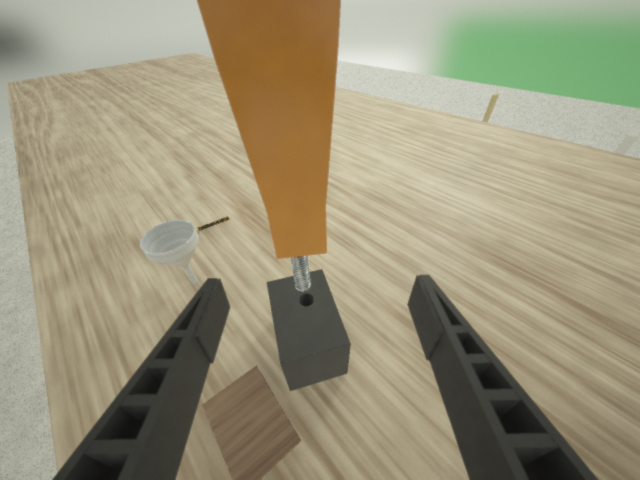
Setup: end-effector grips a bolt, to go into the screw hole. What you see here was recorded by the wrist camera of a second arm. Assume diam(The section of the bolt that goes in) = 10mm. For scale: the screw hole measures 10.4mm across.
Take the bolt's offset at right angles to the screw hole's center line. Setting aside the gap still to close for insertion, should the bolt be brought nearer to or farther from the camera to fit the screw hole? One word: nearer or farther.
farther
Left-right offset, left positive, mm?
1.1 mm
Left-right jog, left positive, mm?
-1.1 mm
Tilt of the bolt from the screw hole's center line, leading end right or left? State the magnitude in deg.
0 degrees
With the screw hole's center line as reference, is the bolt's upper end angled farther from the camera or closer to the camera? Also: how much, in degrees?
5 degrees farther
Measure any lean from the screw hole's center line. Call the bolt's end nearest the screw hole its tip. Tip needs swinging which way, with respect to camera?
Away from the camera.
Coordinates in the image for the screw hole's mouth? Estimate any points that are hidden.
[306, 299]
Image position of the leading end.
[303, 286]
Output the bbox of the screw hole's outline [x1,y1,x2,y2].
[298, 293, 314, 306]
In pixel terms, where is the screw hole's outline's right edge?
[314, 298]
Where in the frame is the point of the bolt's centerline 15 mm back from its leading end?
[300, 268]
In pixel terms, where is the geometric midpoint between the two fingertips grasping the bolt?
[299, 230]
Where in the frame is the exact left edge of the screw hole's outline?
[298, 300]
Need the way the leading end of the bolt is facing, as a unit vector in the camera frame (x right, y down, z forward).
[0.05, 0.76, 0.64]
